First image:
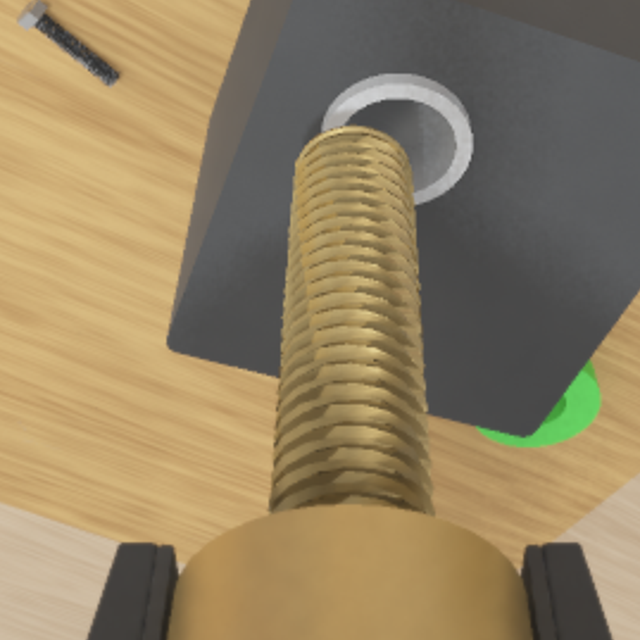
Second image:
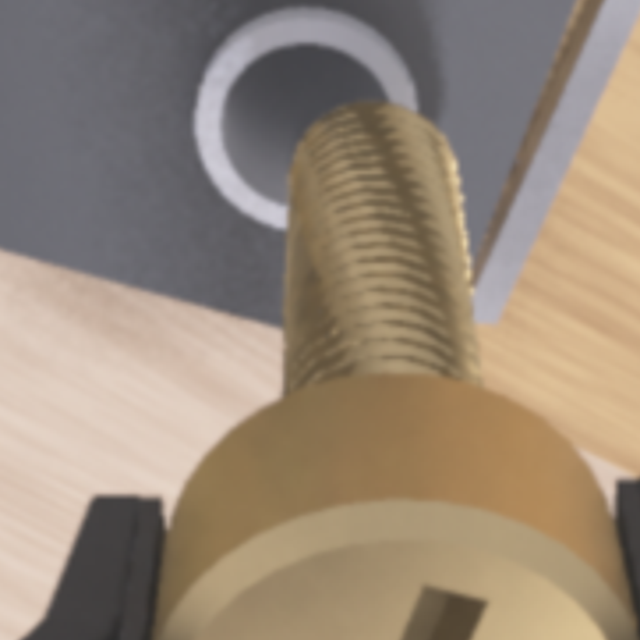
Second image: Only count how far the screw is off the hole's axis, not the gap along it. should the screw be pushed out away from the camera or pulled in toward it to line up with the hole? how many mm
pulled in toward the camera, 1.9 mm
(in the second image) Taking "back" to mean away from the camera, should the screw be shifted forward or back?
forward
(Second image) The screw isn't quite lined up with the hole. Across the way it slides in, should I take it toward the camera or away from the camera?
toward
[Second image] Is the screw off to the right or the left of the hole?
It's off to the right.
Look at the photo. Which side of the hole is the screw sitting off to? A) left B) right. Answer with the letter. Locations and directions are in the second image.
B
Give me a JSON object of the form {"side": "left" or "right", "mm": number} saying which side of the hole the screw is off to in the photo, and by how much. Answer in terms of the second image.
{"side": "right", "mm": 7.7}
